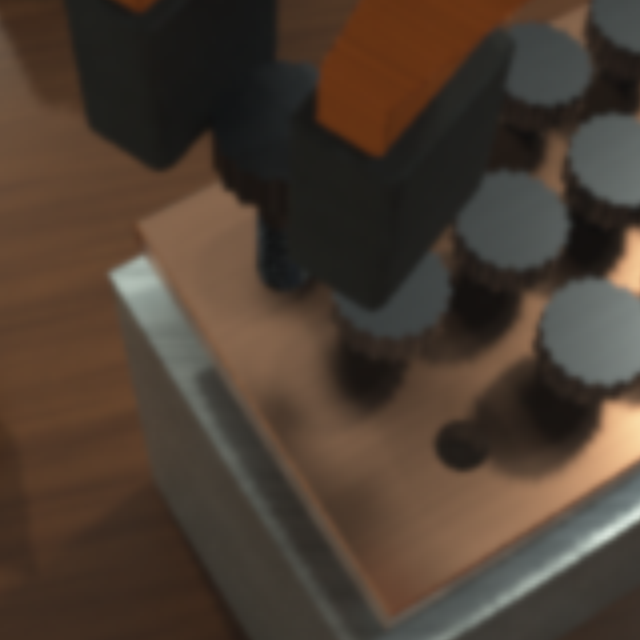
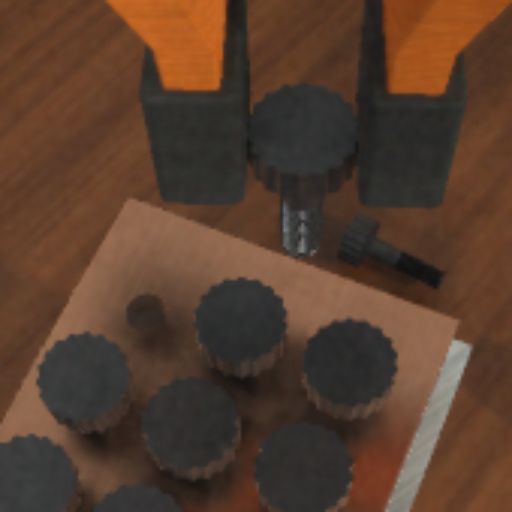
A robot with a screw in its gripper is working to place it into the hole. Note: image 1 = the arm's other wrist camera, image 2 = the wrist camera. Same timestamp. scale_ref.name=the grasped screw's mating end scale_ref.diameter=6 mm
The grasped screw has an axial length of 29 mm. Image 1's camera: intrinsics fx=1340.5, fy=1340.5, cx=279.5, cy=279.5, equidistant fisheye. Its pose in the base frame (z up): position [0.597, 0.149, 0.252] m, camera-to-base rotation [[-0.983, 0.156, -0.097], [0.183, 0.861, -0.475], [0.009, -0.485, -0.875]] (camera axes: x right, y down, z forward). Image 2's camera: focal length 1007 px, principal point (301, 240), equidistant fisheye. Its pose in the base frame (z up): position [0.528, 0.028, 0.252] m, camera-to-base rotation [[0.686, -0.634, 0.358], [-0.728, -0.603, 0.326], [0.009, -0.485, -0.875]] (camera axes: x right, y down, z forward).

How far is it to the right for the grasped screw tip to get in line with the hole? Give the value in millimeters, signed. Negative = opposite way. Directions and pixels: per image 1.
24
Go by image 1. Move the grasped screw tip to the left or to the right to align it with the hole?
right
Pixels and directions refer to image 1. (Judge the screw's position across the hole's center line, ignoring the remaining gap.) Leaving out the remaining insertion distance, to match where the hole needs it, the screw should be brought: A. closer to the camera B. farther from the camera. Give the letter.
A
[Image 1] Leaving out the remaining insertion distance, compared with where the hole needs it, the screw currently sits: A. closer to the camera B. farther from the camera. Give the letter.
B
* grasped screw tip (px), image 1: (282, 270)
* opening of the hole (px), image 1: (462, 445)
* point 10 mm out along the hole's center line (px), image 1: (473, 413)
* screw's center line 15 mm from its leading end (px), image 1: (284, 198)
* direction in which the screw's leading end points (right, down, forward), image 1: [-0.01, 0.48, 0.87]
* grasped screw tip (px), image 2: (301, 240)
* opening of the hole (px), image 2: (146, 312)
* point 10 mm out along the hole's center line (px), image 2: (138, 286)
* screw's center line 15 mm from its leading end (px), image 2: (302, 187)
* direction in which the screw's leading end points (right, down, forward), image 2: [-0.01, 0.48, 0.87]
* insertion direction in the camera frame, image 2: [-0.01, 0.48, 0.87]
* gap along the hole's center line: 20 mm
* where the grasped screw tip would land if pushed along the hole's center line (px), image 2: (299, 299)
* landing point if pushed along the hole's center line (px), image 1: (280, 349)
